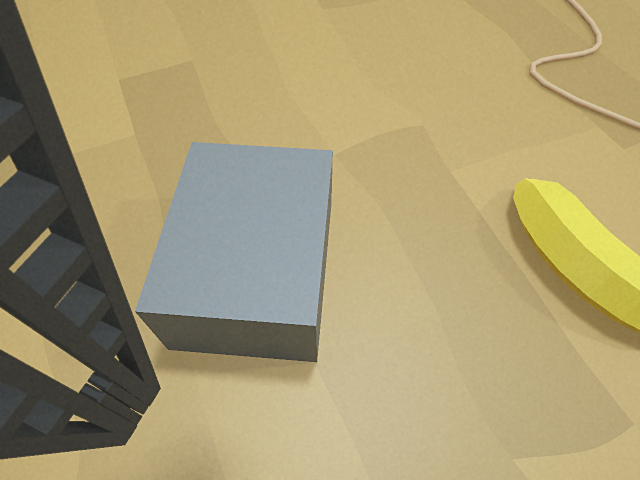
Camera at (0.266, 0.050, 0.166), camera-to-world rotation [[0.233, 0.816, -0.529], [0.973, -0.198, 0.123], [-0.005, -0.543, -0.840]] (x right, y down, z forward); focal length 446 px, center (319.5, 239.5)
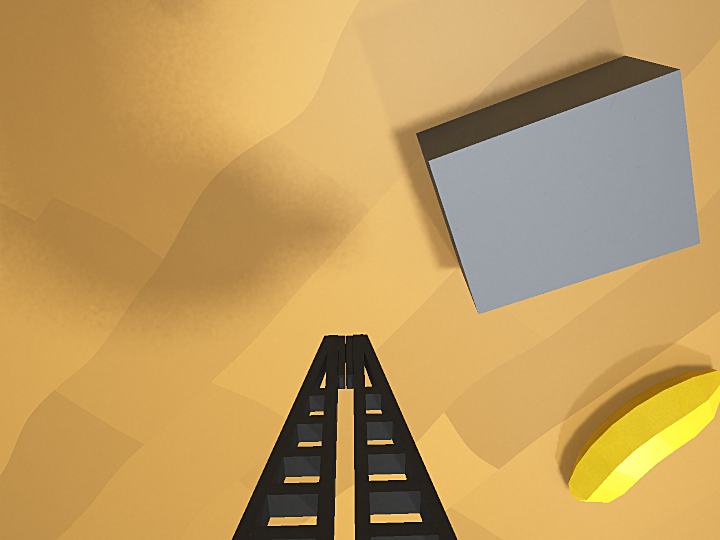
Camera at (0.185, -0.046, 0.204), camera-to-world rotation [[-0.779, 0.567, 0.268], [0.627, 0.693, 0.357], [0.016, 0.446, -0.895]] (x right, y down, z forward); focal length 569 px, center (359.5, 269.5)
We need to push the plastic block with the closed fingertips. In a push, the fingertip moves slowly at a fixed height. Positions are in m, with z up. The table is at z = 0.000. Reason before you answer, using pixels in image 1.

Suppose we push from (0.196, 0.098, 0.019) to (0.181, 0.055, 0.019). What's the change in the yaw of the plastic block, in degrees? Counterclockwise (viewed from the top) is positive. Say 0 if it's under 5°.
Center of mass: (252, 248)
Path: (404, 274) to (282, 265)
Looking along the push, its line passes 0.007 m left of the center of mass.
Pushing on the left turns it clockwise.
Answer: -16
